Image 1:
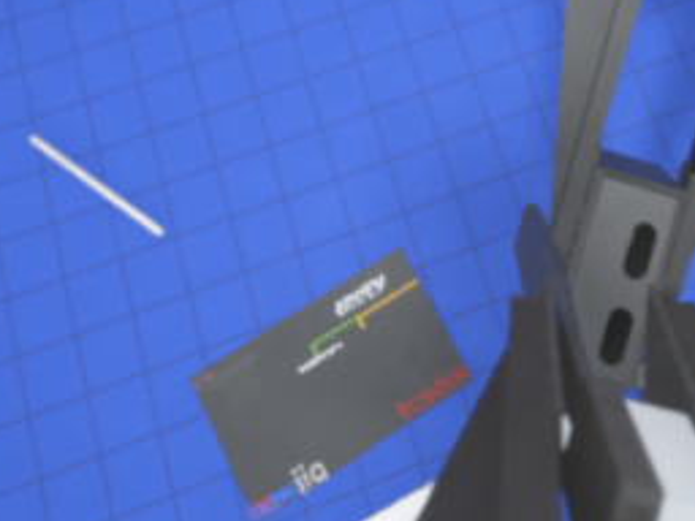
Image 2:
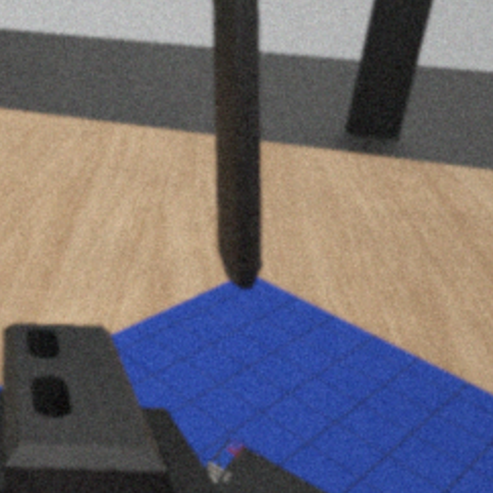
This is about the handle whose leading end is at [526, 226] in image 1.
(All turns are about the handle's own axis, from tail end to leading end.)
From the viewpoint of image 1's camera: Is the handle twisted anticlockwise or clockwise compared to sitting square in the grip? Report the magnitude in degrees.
14° clockwise
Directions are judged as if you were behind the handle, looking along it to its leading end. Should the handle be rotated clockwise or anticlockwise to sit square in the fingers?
Anticlockwise
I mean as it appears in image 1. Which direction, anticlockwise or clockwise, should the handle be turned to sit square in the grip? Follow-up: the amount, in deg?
14° anticlockwise
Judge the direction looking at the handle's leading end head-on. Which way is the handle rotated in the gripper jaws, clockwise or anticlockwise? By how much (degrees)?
14° anticlockwise
